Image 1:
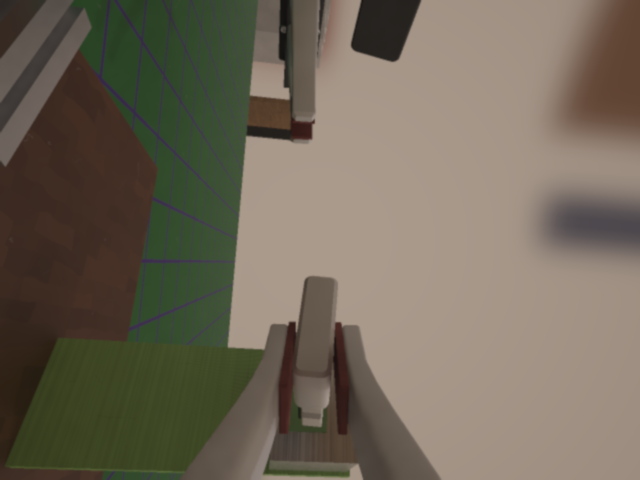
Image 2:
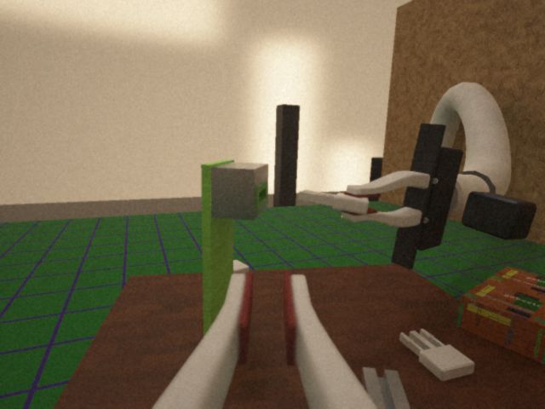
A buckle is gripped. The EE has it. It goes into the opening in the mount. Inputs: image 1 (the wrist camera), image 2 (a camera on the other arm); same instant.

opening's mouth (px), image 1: (307, 385)
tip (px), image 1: (315, 391)
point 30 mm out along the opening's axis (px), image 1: (316, 359)
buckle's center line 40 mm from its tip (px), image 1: (316, 329)
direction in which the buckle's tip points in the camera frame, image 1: [-0.02, 0.67, 0.74]
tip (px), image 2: (301, 194)
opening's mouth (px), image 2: (262, 195)
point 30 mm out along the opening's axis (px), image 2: (306, 197)
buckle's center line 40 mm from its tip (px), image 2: (360, 204)
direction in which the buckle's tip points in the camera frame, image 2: [-0.95, -0.18, 0.25]
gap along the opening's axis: 25.8 mm
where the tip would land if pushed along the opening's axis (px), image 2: (265, 192)
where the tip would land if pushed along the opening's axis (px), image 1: (308, 409)
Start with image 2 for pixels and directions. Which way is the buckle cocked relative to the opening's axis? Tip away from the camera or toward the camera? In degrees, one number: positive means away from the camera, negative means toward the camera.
+5.4
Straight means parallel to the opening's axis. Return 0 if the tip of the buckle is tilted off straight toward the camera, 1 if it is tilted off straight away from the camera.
1
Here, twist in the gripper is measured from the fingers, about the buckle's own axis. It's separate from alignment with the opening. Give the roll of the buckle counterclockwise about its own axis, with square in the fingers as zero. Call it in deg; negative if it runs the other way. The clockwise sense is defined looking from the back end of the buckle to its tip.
-4.8
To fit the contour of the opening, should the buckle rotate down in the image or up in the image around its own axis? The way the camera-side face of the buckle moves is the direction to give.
down
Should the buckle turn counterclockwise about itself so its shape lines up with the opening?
yes
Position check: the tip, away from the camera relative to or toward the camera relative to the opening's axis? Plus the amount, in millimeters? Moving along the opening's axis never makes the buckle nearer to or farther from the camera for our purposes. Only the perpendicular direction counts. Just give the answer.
away, 8.9 mm
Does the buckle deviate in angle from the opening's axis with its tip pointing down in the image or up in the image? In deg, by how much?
up, 6.6 deg
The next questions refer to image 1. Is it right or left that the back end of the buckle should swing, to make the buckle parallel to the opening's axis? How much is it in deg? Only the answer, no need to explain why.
right, 5.4 deg
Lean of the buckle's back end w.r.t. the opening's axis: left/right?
left
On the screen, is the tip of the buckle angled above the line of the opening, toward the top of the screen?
No
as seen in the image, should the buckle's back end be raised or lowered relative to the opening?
it should be lowered.
